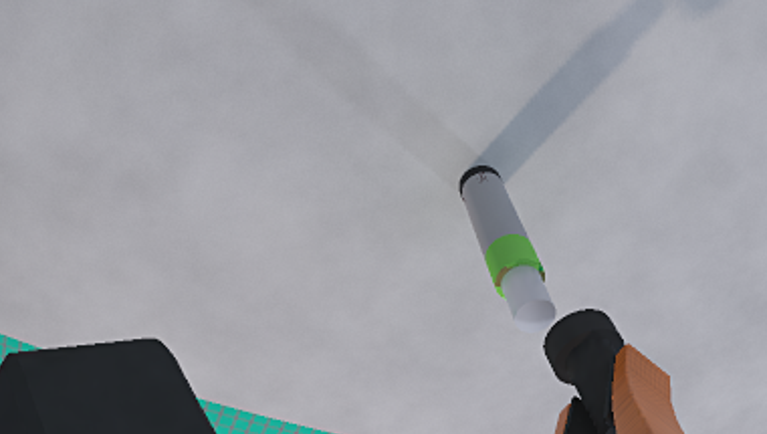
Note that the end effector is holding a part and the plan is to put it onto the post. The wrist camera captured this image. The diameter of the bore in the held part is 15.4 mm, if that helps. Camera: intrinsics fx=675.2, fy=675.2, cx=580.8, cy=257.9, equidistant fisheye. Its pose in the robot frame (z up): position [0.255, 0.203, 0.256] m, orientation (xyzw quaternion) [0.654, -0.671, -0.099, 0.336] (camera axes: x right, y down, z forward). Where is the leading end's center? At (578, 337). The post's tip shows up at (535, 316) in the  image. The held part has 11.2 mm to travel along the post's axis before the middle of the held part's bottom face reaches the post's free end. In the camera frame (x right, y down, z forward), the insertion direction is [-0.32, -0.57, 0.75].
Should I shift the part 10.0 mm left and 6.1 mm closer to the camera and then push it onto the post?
Not yet. Tilt the part's back end 2 degrees left, pivoting on its leading end. Then make that move, and guide it straight on.

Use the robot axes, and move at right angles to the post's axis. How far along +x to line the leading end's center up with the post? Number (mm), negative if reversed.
2.0

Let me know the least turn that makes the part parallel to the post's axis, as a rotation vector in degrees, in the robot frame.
[-3, 1, 0]

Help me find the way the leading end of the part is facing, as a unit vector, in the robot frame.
[0.02, 0.05, -1.00]

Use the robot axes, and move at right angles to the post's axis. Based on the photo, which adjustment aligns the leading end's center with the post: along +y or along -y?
+y

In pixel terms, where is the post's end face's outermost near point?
(528, 302)

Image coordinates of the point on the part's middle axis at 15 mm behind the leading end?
(595, 368)

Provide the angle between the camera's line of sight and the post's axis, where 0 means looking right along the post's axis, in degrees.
44

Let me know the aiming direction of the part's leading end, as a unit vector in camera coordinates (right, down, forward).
[-0.37, -0.58, 0.73]

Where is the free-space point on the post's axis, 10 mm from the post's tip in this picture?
(543, 335)

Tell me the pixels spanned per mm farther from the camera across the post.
2.2

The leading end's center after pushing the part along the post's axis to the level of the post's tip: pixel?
(567, 315)

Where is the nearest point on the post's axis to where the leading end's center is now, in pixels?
(544, 338)
